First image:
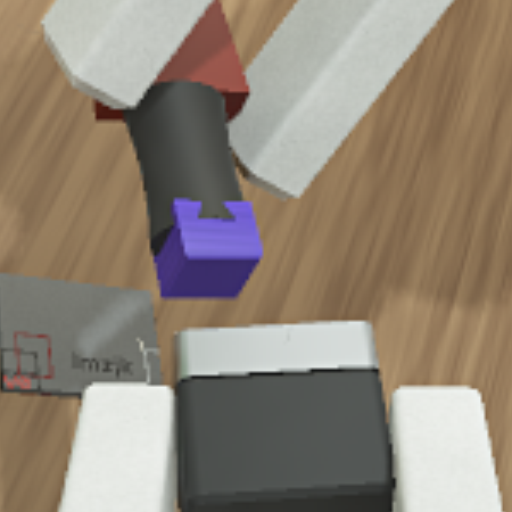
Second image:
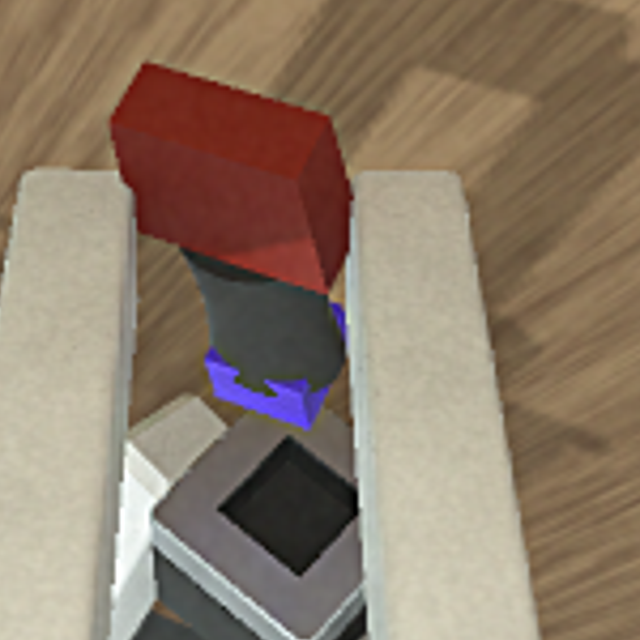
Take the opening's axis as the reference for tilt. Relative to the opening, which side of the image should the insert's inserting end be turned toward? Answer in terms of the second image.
Left
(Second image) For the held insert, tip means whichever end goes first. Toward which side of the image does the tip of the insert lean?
Right
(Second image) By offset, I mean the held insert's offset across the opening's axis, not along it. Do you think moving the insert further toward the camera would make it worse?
No
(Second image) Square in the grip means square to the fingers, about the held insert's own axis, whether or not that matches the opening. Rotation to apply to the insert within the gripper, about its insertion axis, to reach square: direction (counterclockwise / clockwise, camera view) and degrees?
counterclockwise, 25.2°
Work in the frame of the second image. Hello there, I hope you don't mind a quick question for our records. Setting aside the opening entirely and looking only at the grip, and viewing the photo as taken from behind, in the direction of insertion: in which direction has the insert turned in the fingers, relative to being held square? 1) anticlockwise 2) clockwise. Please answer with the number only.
2
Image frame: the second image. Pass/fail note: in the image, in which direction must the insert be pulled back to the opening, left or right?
Right
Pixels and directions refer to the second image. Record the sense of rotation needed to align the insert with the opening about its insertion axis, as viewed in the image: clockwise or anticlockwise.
clockwise
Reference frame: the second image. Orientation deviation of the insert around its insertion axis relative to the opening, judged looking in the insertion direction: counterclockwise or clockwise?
counterclockwise
